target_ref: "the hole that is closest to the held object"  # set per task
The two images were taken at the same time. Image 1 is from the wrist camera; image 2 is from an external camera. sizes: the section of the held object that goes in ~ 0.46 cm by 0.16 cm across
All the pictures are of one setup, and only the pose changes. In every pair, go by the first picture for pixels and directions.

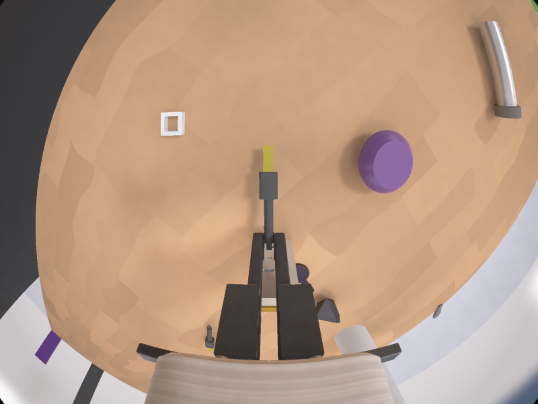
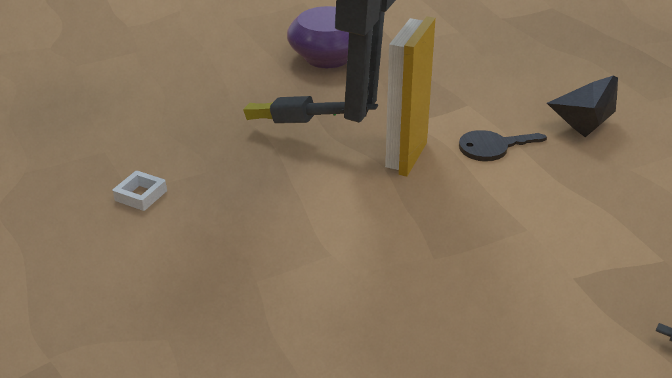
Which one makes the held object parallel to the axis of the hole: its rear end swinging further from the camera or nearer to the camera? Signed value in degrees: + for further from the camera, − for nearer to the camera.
-14
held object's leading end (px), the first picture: [269, 249]

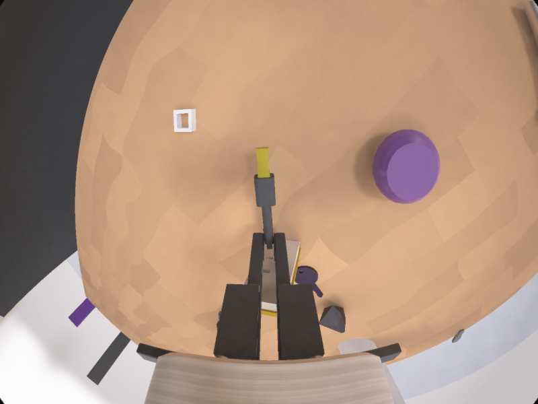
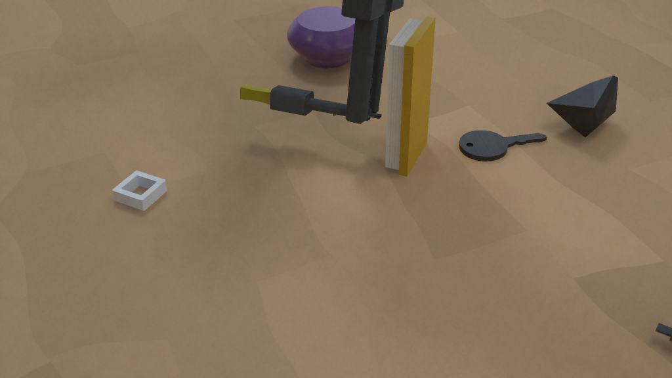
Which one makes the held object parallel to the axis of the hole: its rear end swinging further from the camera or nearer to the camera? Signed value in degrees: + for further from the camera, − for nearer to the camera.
-1
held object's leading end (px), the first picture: [269, 248]

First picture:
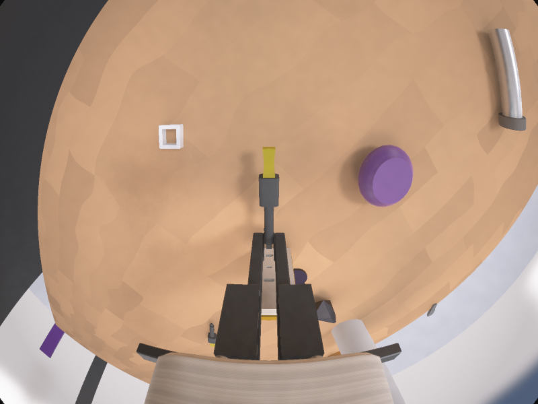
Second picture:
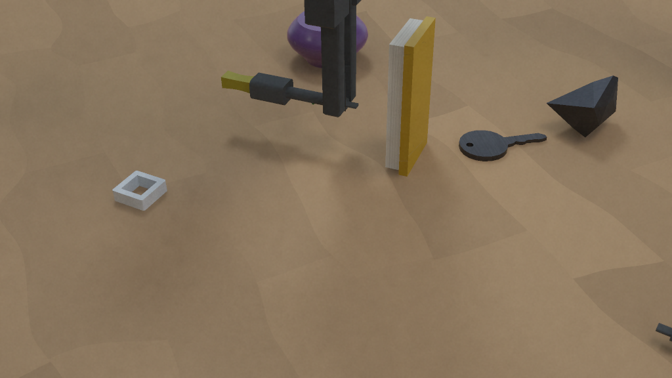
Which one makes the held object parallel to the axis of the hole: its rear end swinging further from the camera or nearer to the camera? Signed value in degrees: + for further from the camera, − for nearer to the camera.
0
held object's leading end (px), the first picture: [268, 248]
